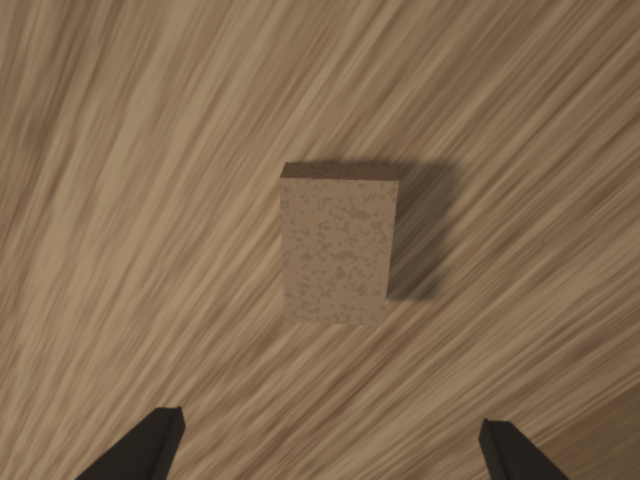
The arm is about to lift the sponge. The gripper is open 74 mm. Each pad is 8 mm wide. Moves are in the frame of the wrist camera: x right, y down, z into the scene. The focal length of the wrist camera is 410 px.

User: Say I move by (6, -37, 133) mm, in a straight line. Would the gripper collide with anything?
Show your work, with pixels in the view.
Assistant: Path of the gripper's tip: (330, 422) to (334, 254)
Height above the table: 166 mm to 31 mm
Nothing is in the way.
Answer: No

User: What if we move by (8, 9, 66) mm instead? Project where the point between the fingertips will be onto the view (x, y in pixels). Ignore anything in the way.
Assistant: (346, 373)

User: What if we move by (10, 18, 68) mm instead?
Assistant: (349, 393)
